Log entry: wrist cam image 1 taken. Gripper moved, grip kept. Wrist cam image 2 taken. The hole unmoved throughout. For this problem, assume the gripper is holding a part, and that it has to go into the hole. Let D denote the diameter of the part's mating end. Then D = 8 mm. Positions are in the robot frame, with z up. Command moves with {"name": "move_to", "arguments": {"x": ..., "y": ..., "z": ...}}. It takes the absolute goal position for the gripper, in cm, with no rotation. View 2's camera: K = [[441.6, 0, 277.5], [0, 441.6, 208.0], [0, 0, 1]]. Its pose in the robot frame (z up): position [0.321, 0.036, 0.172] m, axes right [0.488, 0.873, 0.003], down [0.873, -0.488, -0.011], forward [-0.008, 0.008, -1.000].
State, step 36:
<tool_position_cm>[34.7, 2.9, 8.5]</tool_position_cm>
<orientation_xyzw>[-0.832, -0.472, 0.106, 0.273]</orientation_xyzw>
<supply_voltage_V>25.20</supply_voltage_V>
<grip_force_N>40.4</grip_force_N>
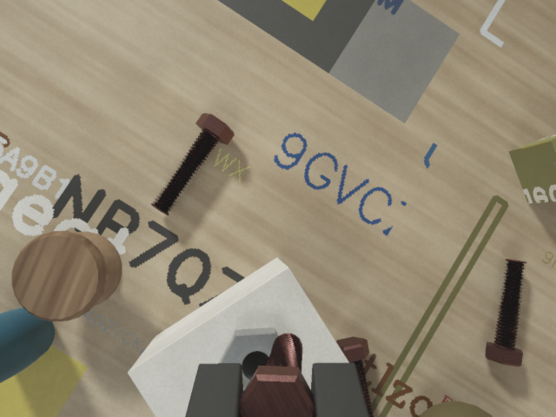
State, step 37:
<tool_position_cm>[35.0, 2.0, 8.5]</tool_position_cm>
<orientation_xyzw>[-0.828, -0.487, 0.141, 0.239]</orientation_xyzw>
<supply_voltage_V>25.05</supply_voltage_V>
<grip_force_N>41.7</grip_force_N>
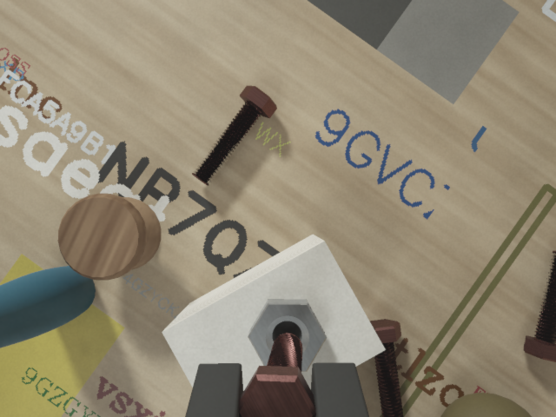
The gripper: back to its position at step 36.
{"name": "move_to", "arguments": {"x": 34.7, "y": 2.9, "z": 8.5}}
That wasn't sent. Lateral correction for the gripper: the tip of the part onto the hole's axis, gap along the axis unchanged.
{"name": "move_to", "arguments": {"x": 35.0, "y": 2.0, "z": 8.5}}
